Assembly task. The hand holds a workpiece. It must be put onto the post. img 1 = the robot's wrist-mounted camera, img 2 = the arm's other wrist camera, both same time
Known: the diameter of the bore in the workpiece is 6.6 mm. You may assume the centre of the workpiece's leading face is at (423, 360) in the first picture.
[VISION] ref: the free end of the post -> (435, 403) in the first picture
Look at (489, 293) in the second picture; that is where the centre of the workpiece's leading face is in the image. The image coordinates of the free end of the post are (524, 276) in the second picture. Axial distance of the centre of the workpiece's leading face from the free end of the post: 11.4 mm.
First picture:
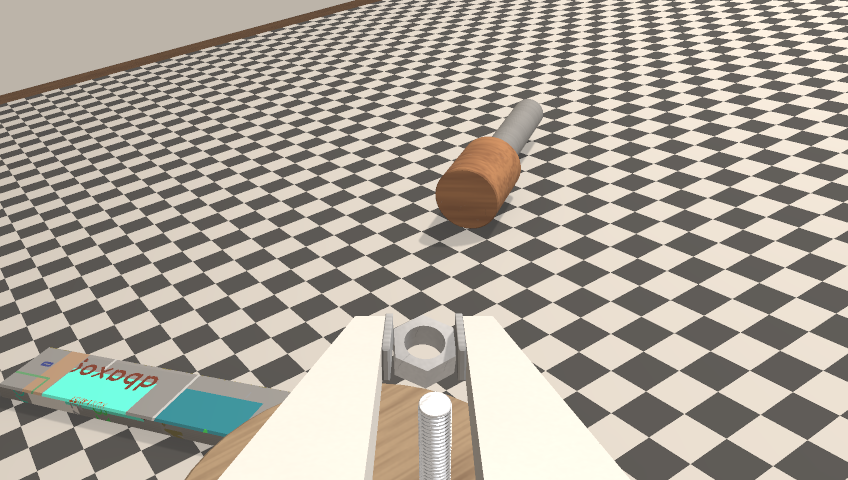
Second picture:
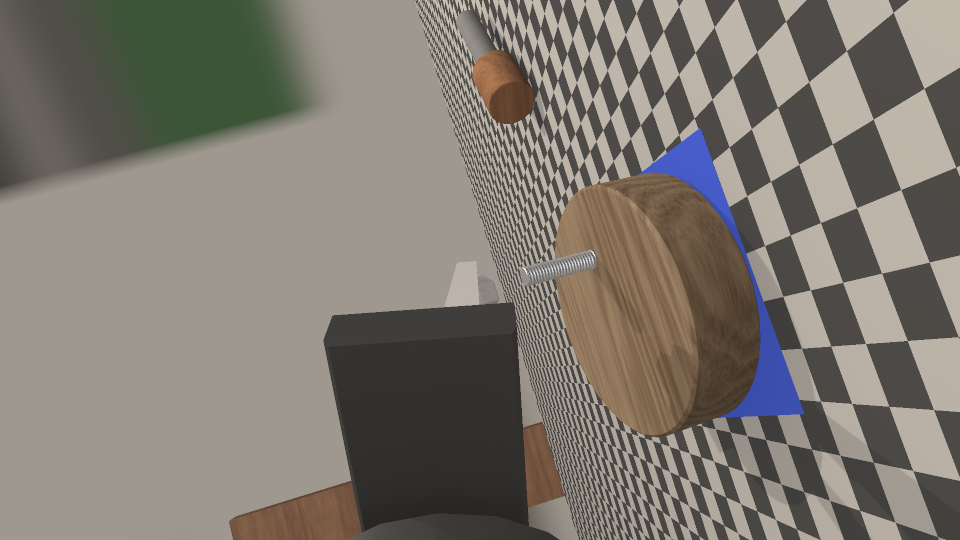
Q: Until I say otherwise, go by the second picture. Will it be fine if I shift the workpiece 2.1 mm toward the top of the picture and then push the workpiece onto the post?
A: No. Swing the workpiece's rear end 9° to the far side, pivoting on its leading end. Then make that move, and guide it straight on.

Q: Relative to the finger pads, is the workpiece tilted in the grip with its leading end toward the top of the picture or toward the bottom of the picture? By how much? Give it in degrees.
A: 3° down
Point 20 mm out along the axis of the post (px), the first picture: (435, 319)
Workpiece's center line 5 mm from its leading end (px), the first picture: (424, 342)
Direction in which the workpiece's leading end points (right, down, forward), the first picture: [-0.05, 0.69, 0.72]
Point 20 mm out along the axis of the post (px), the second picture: (460, 293)
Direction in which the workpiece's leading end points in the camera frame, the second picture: [0.86, -0.23, 0.46]
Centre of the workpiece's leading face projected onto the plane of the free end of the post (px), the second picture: (525, 283)
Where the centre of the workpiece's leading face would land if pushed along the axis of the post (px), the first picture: (423, 407)

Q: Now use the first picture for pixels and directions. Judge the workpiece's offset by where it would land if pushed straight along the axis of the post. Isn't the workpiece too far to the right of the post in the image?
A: No

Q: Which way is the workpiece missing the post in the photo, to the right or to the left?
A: It's missing it to the left.

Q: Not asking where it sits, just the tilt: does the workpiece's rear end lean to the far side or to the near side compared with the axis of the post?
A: Near side

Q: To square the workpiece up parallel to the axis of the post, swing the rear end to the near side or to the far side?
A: Far side
